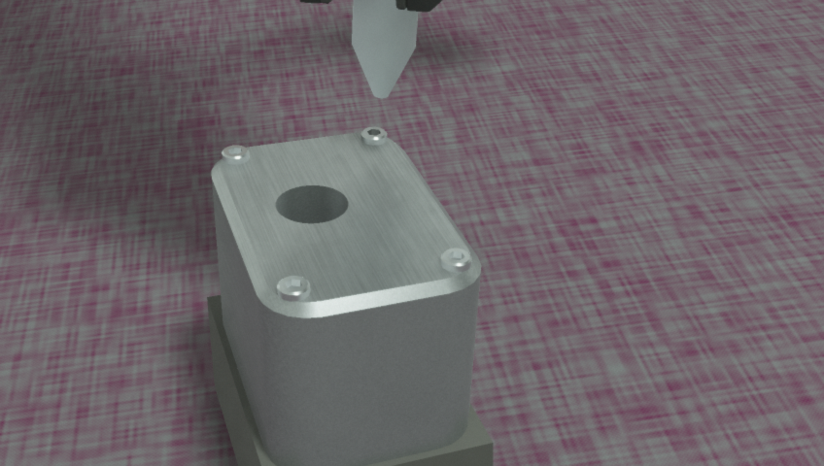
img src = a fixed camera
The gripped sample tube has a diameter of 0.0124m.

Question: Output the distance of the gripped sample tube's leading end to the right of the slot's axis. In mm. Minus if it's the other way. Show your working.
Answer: Leading end at [381, 94], slot at [312, 203]
Gap along the axis ≈ 10.3 mm
Pushed straight in, it lands at [380, 140]
Its miss has a component of 67.8 px to the right
Scale that way ≈ 5.16 px/mm
Offset = 67.8 / 5.16 = 13.1 mm
Answer: 13.1

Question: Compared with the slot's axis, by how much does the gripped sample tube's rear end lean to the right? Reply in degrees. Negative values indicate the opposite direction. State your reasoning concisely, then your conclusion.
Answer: Leading end at [381, 94]
10 mm back along its center line: [383, 49]
If it were straight, that would be at [381, 47]
The difference has a component of 1.4 px to the right
At about 5.16 px/mm, that's 1.4 / 5.16 = 0.3 mm
Its rear end leans asin(0.3 / 10) = 2° that way, so its leading end points to the left
Answer: 2

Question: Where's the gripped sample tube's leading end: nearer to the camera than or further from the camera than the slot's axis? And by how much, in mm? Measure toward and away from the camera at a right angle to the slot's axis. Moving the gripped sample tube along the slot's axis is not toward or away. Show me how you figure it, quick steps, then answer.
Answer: Leading end at [381, 94], slot at [312, 203]
Gap along the axis ≈ 10.3 mm
Pushed straight in, it lands at [380, 140]
Its miss has a component of 63.9 px further from the camera
Scale that way ≈ 2.58 px/mm
Offset = 63.9 / 2.58 = 24.8 mm
Answer: 24.8 mm further

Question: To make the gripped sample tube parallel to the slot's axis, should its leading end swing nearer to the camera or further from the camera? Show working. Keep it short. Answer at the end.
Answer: Leading end at [381, 94]
10 mm back along its center line: [383, 49]
If it were straight, that would be at [381, 47]
The difference has a component of 1.1 px nearer to the camera
At about 2.12 px/mm, that's 1.1 / 2.12 = 0.5 mm
Its rear end leans asin(0.5 / 10) = 3° that way, so its leading end points further from the camera
Answer: nearer

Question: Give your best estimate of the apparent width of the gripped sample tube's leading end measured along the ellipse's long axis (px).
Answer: 16

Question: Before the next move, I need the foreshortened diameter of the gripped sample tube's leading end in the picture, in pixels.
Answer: 8

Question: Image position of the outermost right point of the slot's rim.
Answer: [348, 204]

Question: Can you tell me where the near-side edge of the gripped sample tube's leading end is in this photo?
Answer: [381, 98]

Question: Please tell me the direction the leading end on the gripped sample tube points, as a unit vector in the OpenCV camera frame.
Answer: [-0.06, 0.81, 0.59]
